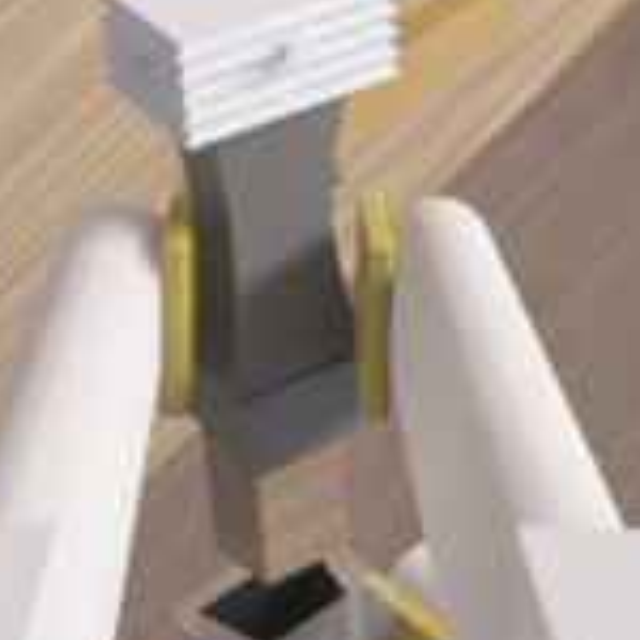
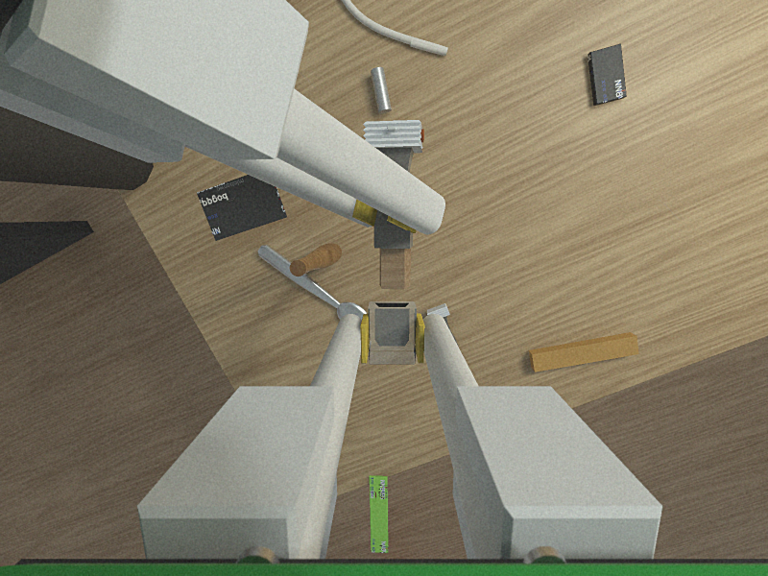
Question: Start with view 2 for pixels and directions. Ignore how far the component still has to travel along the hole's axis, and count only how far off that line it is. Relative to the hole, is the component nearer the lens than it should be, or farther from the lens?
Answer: Nearer
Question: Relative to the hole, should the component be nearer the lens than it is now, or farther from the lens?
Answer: Farther
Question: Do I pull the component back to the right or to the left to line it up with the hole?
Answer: left
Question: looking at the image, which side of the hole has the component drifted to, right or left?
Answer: right
